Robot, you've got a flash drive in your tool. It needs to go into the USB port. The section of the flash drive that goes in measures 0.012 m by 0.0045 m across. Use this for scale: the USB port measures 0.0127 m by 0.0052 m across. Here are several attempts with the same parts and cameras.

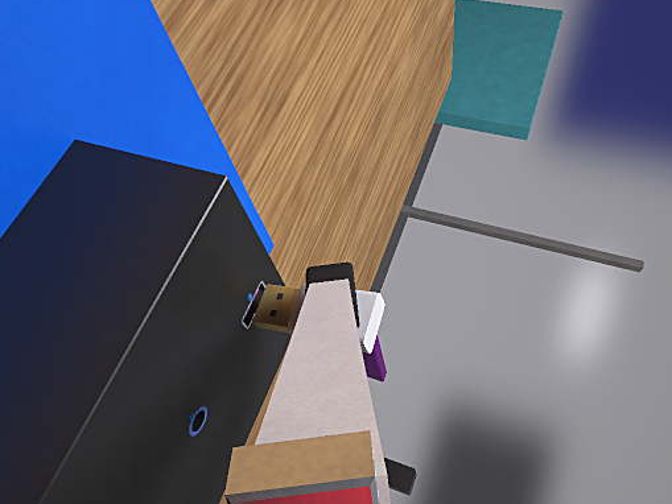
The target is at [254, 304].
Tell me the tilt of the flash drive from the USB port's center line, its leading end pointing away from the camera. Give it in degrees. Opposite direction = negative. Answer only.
8

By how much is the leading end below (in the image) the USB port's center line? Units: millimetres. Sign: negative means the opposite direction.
-0.4

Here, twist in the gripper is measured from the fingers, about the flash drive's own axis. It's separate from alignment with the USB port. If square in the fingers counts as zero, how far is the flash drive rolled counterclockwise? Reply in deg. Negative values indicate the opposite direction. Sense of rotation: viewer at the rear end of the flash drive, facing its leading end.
29

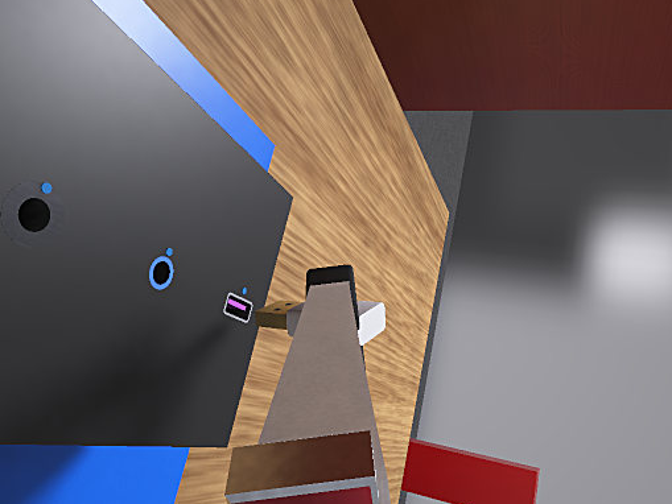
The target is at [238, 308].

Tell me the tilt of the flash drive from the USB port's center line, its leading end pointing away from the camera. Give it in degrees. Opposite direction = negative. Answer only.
8

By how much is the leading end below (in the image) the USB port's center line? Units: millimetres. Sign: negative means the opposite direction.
0.0

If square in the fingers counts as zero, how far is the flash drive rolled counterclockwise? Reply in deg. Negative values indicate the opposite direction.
-16

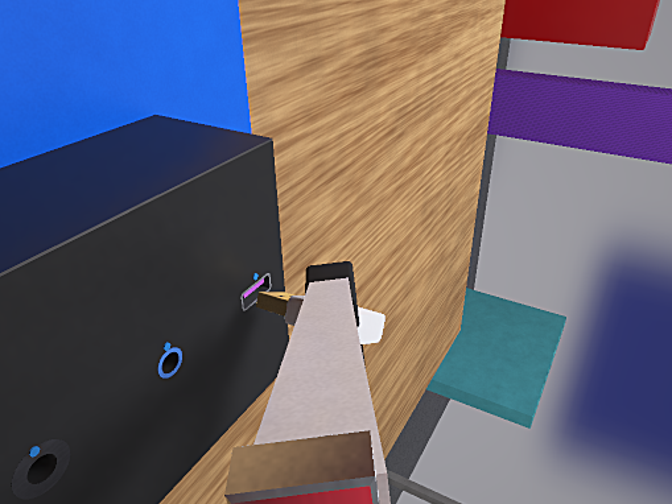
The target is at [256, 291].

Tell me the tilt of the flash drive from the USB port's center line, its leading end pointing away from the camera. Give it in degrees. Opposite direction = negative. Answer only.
9

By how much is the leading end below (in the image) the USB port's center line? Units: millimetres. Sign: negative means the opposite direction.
0.8

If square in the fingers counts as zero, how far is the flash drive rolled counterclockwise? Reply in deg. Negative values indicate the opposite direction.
-32

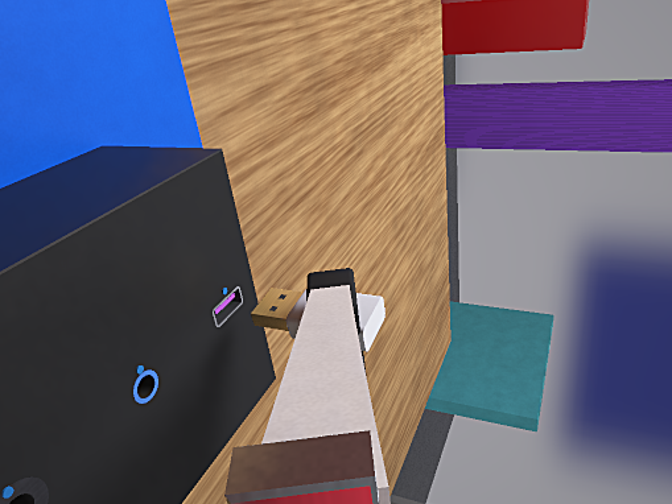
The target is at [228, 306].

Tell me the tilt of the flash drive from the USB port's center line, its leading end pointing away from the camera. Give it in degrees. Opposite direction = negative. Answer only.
0

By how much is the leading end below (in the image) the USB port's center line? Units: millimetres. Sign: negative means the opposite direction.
-1.6

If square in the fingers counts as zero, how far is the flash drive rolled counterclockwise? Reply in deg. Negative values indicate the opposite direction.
6

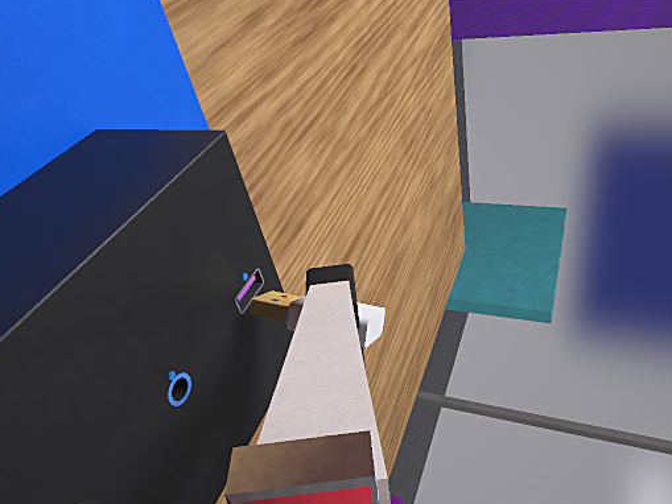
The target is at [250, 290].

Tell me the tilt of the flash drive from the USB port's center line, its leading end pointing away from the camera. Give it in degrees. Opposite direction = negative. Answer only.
-4

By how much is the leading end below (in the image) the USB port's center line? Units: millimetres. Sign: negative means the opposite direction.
2.7

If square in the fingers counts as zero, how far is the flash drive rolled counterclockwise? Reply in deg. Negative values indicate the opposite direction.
-22

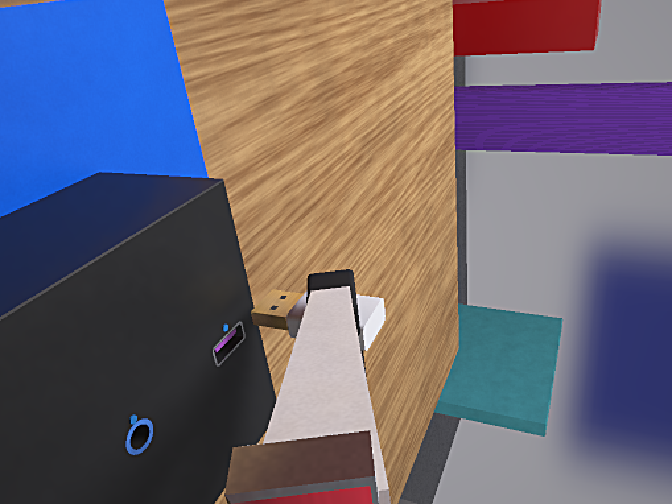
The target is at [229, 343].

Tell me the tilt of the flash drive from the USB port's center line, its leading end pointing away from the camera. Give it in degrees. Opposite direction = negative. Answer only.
-1

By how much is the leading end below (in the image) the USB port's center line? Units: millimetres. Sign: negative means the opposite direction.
-11.8

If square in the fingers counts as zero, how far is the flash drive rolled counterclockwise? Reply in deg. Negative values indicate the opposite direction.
0
